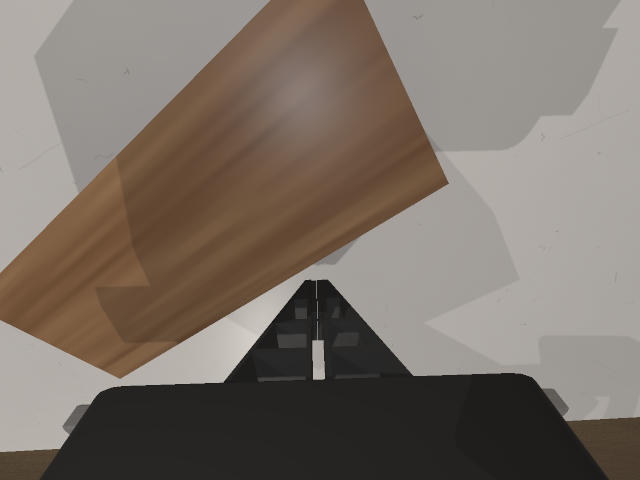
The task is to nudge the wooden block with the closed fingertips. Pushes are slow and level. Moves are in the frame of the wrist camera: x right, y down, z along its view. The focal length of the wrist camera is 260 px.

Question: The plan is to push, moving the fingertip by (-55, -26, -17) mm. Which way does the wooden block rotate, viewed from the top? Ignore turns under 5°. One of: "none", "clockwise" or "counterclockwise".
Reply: clockwise
